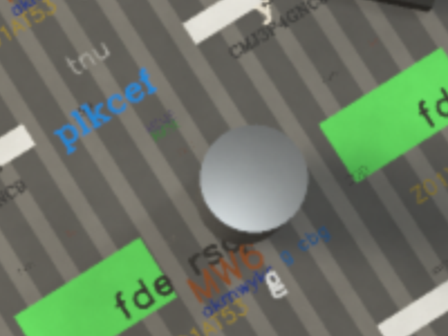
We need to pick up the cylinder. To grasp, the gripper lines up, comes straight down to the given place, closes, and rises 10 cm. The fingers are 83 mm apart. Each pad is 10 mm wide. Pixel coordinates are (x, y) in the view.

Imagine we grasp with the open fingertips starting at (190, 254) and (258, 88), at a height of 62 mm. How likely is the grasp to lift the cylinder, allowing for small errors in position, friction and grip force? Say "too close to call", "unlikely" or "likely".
too close to call
